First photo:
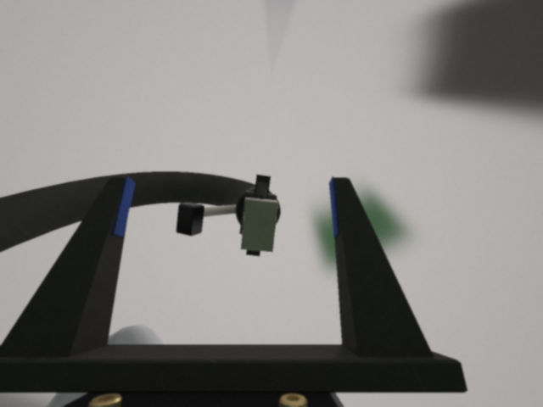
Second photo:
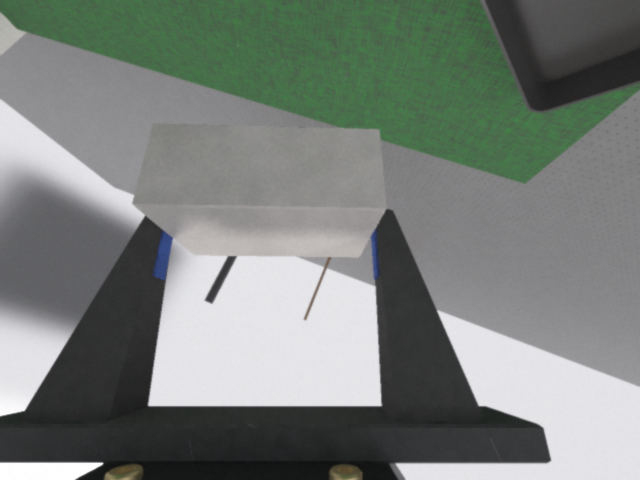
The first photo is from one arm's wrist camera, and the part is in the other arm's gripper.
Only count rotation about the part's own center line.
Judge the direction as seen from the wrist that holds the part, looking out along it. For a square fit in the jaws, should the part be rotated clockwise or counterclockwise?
counterclockwise
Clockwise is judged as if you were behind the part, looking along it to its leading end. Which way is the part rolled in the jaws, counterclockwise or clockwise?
clockwise
